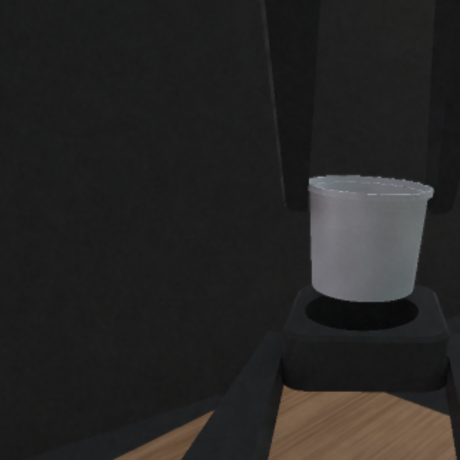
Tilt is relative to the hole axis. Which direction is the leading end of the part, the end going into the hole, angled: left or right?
left
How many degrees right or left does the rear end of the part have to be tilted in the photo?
2° left.
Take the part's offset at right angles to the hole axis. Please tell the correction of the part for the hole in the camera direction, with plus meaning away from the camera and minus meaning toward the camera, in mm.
-9 mm
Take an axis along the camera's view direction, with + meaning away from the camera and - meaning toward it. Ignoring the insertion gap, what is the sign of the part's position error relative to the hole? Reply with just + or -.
+
